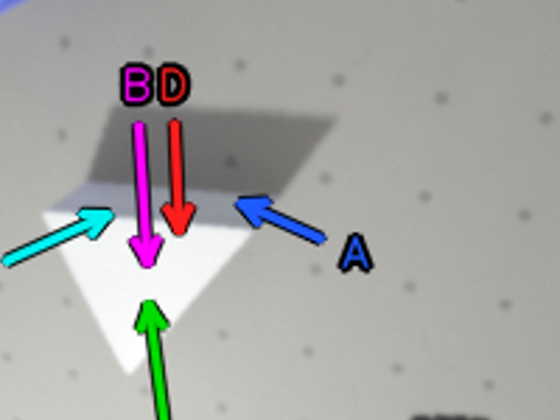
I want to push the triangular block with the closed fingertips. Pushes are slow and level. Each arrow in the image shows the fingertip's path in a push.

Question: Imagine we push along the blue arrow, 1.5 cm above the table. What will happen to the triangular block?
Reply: It slides, and turns counterclockwise by about 15° (seen from above).
